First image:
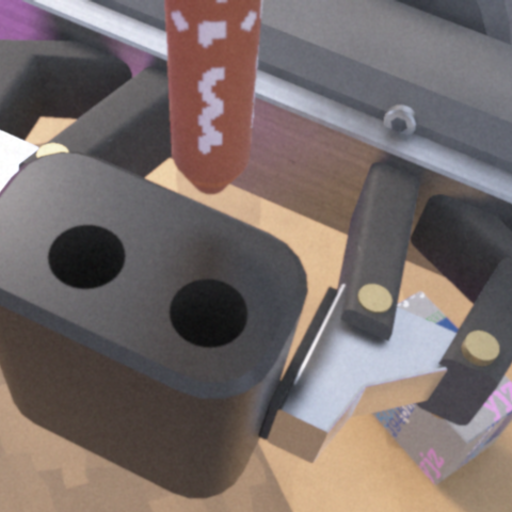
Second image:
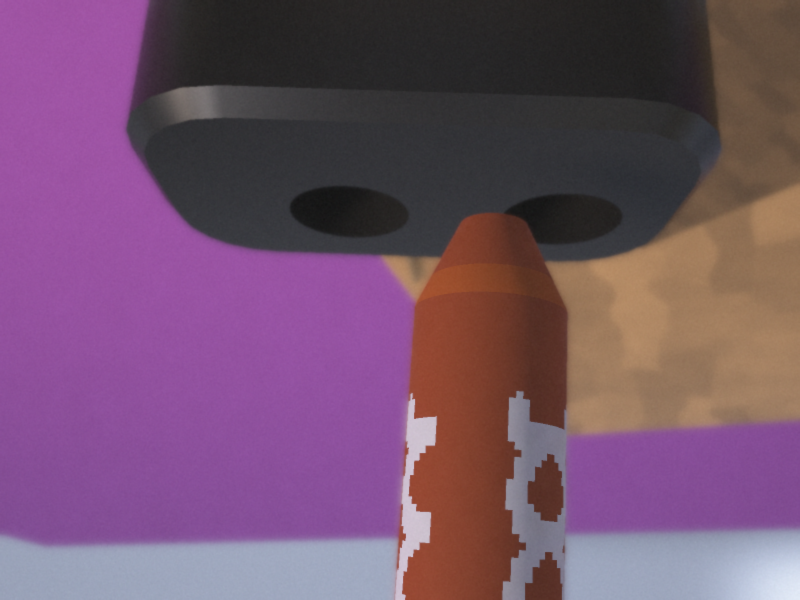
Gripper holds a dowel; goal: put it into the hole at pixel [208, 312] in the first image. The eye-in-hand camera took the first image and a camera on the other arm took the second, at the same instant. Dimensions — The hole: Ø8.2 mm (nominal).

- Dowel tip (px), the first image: (210, 181)
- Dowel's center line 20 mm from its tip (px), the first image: (213, 36)
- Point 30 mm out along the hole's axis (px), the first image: (232, 111)
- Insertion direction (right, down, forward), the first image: [-0.07, 0.48, 0.88]
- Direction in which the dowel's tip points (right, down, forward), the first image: [-0.02, 0.46, 0.89]
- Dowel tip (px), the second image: (493, 226)
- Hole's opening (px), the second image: (560, 220)
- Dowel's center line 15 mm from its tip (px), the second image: (481, 520)
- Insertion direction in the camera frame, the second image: [0.04, -0.95, 0.32]
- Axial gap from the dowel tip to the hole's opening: 0.0057 m
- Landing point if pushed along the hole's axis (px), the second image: (494, 131)
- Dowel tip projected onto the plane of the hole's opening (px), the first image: (207, 213)
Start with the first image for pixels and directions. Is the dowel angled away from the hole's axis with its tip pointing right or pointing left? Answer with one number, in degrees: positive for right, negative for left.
2.6
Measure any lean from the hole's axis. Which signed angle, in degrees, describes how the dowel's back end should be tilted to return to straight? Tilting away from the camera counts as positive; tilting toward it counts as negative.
+1.7°
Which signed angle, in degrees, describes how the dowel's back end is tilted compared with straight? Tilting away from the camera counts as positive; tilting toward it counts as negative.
-1.7°
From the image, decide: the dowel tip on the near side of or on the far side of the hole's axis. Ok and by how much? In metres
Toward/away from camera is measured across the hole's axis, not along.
Far side, 0.0126 m
